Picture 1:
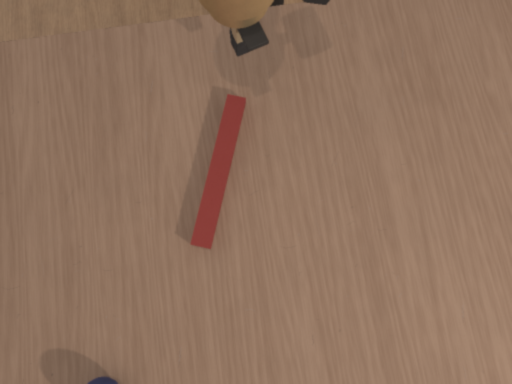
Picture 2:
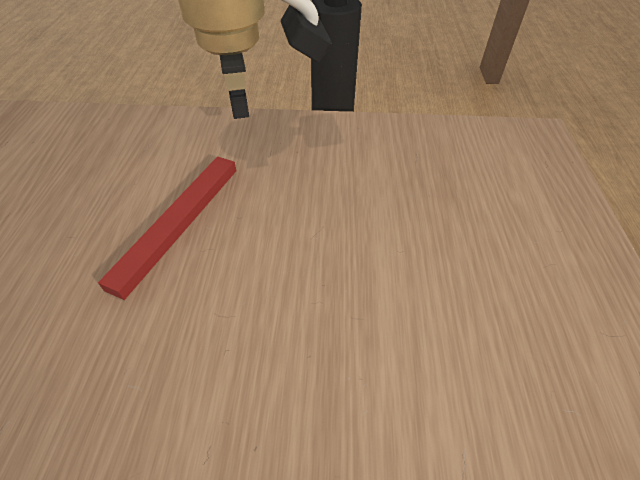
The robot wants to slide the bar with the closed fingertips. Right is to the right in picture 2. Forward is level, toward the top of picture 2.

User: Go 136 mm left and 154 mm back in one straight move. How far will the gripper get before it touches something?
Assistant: All the way
